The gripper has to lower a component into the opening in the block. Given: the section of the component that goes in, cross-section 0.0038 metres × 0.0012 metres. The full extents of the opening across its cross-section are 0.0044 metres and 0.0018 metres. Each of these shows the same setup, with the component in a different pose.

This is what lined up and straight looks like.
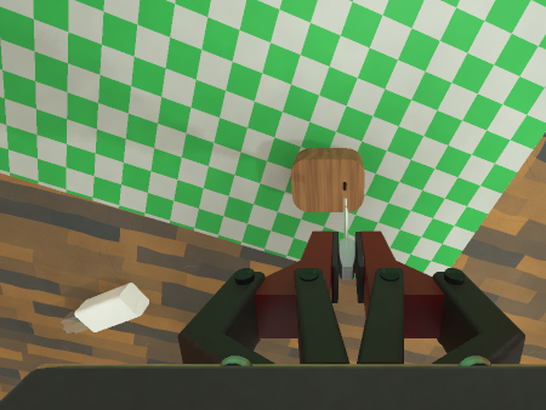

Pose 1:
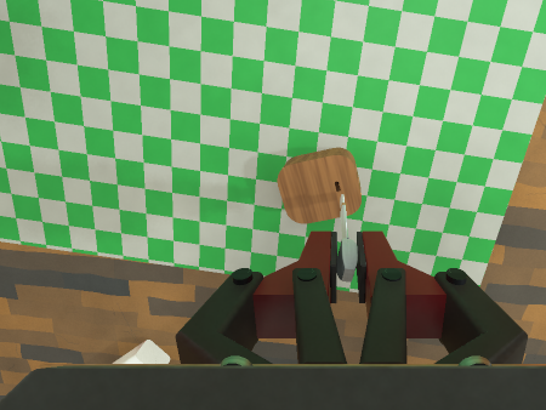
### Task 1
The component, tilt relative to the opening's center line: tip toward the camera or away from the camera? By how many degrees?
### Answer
toward, 11°
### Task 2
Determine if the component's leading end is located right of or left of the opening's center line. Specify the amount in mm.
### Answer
right, 2 mm
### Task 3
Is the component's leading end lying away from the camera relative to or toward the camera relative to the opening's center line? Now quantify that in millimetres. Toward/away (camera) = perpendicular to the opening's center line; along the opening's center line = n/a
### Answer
away, 4 mm
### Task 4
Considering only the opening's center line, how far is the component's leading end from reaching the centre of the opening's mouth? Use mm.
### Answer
2 mm
